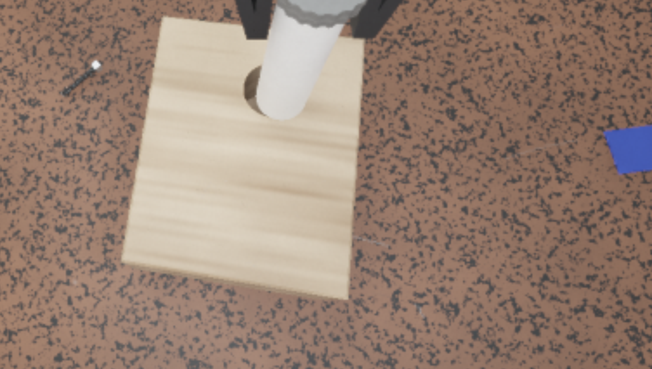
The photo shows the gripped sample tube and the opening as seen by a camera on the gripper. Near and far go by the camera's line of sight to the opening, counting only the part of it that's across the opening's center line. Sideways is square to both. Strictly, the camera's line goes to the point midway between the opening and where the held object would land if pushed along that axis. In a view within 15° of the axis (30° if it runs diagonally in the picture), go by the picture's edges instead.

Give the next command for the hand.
Move the gripped sample tube 0.003 m left and 0.002 m away from the camera. Then guide it straight in.
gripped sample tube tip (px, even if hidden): (280, 97)
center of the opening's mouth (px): (272, 89)
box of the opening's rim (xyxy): [243, 63, 301, 117]
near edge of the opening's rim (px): (262, 115)
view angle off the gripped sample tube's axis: 20°
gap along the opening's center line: 0.002 m
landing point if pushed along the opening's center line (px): (279, 100)
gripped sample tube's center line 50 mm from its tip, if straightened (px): (307, 31)
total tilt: 1°
